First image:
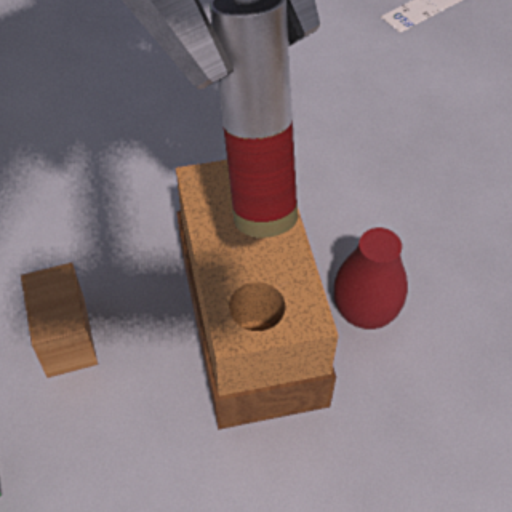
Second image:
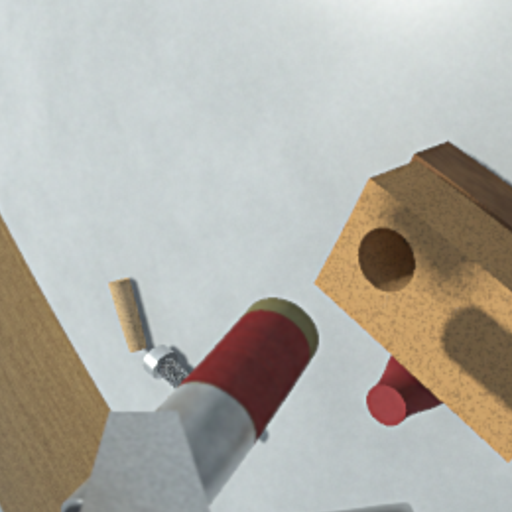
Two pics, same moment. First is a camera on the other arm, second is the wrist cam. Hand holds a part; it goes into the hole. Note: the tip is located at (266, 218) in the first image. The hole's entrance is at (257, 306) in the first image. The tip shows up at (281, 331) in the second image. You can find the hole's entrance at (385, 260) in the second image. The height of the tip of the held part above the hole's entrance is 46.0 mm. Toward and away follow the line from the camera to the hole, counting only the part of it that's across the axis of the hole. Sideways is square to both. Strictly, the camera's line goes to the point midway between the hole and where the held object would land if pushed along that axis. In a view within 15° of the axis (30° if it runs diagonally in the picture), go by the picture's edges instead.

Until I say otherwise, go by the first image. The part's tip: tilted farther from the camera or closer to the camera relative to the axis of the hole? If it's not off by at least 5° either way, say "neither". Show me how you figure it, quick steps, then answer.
If it were straight, the part would be seen about 36° from end-on
It's seen about 53° from end-on
Its back end leans 53 - 36 = 17° farther from the camera, so its tip points closer to the camera
=> Closer
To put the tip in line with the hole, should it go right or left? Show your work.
Tip at (266, 218), hole at (257, 306)
Gap along the axis ≈ 46.0 mm
Pushed straight in, it lands at (263, 300)
Its miss has a component of 6.3 px right
Scale that way ≈ 3.03 px/mm
Offset = 6.3 / 3.03 = 2.1 mm
=> Left
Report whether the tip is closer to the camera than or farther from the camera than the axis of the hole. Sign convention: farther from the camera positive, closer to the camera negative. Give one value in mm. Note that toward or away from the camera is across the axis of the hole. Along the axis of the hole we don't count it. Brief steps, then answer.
The first image: tip at (266, 218), hole at (257, 306)
The second image: tip at (281, 331), hole at (385, 260)
Let g be the gap along the axis, d the offset away from the first image's camera, and s the offset to the right in the first image
s ≈ 2.1 mm
In the first image it looks 24.9 mm out along the axis: 0.5 g + 0.87 d - 0.01 s = 24.9
In the second image it looks 27.9 mm out along the axis: 0.58 g - 0.15 d + 0.8 s = 27.9
Solving: g = 45.8 mm, d = 2.3 mm
=> 2.3
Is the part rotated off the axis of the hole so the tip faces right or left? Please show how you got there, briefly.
Tip at (266, 218)
50 mm back along its center line: (252, 57)
If it were straight, that would be at (269, 93)
The difference has a component of 18.5 px left
At about 4.14 px/mm, that's 18.5 / 4.14 = 4.5 mm
Its back end leans asin(4.5 / 50) = 5° that way, so its tip points right
=> Right
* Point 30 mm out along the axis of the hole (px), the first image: (258, 256)
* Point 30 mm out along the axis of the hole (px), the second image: (323, 296)
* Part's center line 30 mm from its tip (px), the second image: (217, 414)
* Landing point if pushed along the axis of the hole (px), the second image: (386, 270)
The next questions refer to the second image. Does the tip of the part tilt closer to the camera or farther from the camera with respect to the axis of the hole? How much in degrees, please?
Farther, 8°
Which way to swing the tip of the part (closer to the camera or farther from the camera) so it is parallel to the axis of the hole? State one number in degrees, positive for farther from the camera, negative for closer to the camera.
-8
